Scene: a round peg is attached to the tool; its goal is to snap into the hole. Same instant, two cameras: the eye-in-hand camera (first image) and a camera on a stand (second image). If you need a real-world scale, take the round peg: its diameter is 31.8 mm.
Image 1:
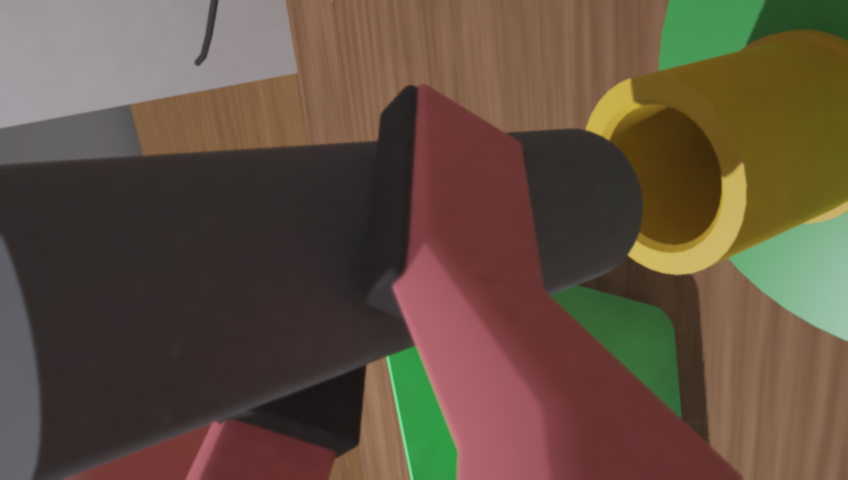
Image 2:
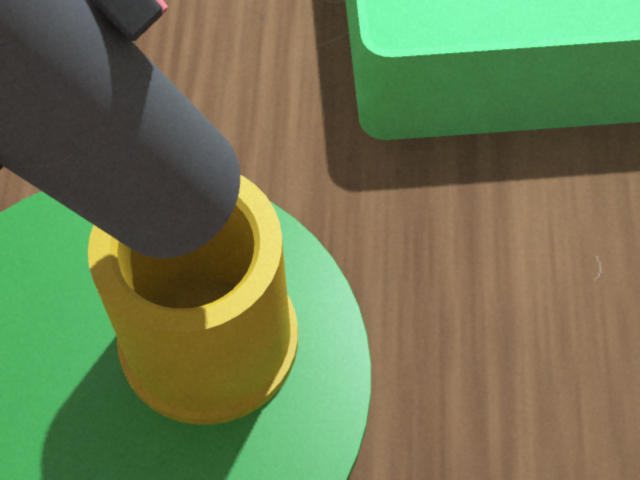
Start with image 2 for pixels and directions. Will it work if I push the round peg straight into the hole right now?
Not yet. Tilt the round peg's rear end 18° right and 7° away from the camera, pivoting on its tip. Then push it straight in.
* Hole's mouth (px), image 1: (654, 177)
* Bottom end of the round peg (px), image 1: (571, 205)
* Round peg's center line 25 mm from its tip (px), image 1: (501, 220)
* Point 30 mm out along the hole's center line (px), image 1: (555, 212)
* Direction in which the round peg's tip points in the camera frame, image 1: [0.66, -0.15, 0.74]
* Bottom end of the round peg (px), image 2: (171, 187)
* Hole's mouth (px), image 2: (185, 244)
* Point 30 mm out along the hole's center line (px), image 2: (167, 175)
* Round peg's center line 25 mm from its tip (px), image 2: (119, 144)
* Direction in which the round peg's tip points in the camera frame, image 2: [0.29, 0.30, 0.91]
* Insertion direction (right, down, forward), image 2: [0.02, 0.49, 0.87]
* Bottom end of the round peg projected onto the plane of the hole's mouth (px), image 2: (186, 245)
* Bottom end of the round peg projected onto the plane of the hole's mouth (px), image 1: (654, 176)
